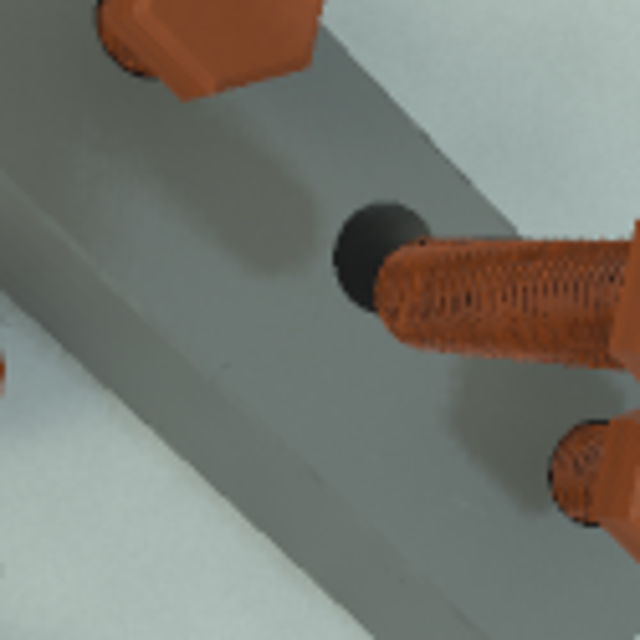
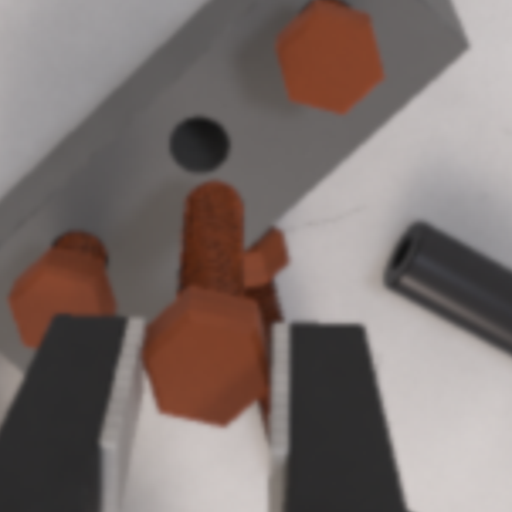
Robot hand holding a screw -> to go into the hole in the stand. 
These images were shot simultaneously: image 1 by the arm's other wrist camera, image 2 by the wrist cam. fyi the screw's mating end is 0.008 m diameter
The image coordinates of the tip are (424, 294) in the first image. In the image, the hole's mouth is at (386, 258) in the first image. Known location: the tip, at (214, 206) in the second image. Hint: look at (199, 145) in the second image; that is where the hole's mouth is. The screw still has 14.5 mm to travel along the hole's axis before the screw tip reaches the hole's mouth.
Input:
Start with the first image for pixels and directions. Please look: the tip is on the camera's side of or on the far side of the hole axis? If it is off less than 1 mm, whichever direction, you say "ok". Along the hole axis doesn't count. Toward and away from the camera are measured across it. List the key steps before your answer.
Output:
The first image: tip at (424, 294), hole at (386, 258)
The second image: tip at (214, 206), hole at (199, 145)
Let g be the gap along the axis, d the offset away from the first image's camera, and s the offset downward in the first image
s ≈ 2.7 mm
In the first image it looks 2.5 mm out along the axis: 0.39 g + 0.92 d - 0.02 s = 2.5
In the second image it looks 7.7 mm out along the axis: 0.35 g - 0.92 d - 0.17 s = 7.7
Solving: g = 14.5 mm, d = -3.4 mm
Answer: camera's side
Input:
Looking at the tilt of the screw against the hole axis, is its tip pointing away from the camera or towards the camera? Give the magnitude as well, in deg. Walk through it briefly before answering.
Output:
Tip at (424, 294)
30 mm back along its center line: (637, 305)
If it were straight, that would be at (636, 288)
The difference has a component of 0.7 px away from the camera
At about 14.9 px/mm, that's 0.7 / 14.9 = 0.0 mm
Its tail end leans asin(0.0 / 30) = 0° that way
Answer: 0°
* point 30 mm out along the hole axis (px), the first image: (569, 246)
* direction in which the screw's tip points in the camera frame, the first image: [-0.49, -0.03, 0.87]
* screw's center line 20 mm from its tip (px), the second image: (211, 270)
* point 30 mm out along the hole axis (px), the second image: (184, 229)
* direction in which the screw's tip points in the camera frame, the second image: [-0.04, -0.31, 0.95]
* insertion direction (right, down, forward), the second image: [-0.01, -0.31, 0.95]
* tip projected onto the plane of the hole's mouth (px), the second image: (219, 167)
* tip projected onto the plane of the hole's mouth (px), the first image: (346, 296)
